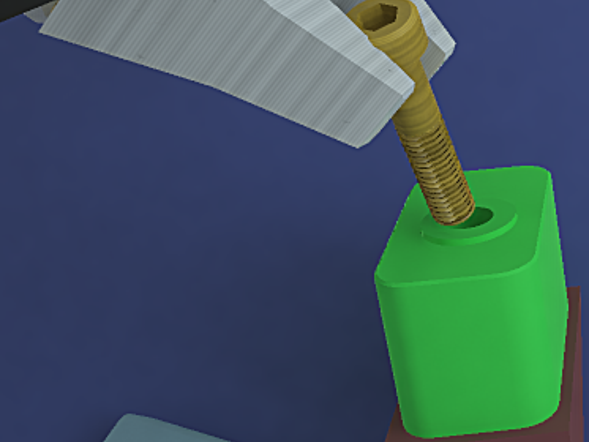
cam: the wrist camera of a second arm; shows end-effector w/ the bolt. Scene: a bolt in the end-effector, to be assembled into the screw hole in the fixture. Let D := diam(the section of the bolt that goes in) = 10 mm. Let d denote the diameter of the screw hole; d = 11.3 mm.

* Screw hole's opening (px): [468, 217]
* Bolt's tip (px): [454, 210]
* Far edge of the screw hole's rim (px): [466, 208]
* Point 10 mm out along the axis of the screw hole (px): [462, 177]
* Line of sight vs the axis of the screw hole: 65.9 degrees
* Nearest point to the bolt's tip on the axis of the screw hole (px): [467, 210]
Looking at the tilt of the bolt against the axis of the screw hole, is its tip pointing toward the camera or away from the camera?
Away
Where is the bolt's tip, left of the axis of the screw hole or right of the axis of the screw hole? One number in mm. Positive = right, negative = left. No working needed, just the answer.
-2.9
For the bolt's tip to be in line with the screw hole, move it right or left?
Right
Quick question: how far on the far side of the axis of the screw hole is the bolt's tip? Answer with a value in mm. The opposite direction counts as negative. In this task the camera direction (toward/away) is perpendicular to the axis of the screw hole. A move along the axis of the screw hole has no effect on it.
1.1
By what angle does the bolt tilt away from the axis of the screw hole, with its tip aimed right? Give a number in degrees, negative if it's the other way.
8.4
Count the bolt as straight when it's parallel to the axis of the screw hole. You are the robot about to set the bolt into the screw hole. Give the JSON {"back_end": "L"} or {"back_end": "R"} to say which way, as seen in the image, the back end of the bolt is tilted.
{"back_end": "L"}
